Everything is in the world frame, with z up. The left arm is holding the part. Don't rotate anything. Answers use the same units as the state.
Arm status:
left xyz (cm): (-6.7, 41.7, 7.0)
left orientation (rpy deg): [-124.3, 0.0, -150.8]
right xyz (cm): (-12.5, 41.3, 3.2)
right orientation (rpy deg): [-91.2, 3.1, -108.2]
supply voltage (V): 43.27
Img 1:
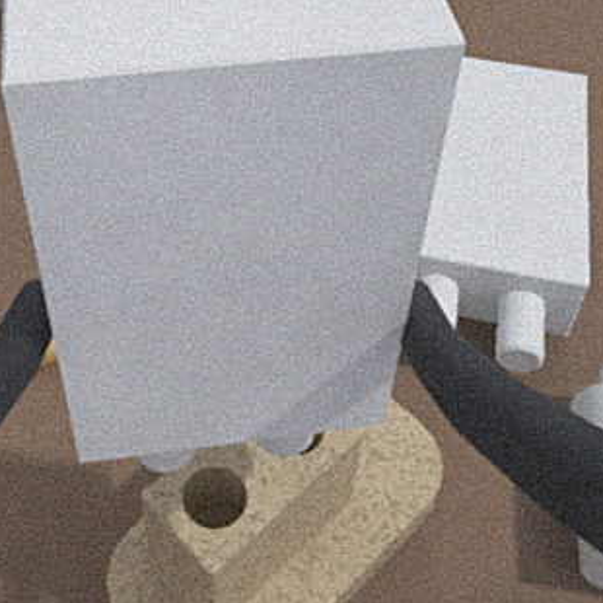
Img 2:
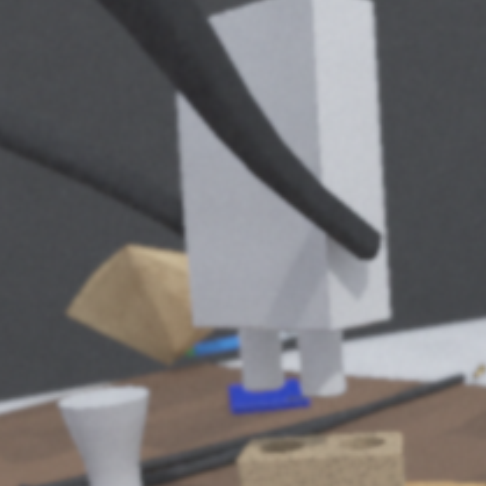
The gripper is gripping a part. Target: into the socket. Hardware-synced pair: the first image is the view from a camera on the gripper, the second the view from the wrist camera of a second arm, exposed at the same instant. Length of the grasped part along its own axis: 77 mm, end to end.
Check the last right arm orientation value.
[-91.2, 3.1, -108.2]
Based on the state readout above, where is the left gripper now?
(-6.7, 41.7, 7.0)
